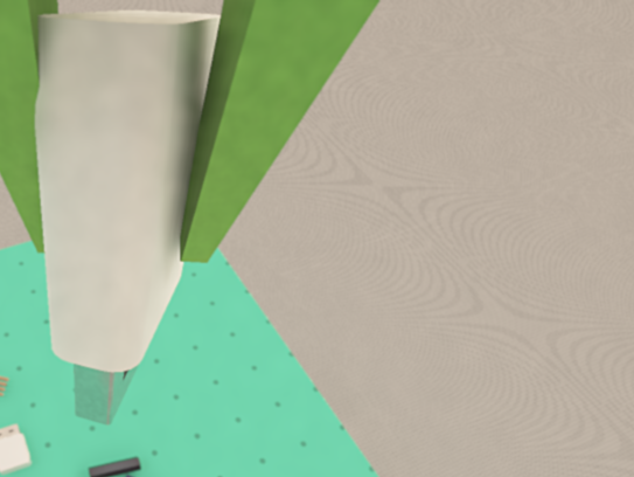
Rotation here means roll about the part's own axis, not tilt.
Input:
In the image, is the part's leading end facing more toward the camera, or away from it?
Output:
away
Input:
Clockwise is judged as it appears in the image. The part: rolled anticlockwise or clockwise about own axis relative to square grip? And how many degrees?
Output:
16 degrees clockwise
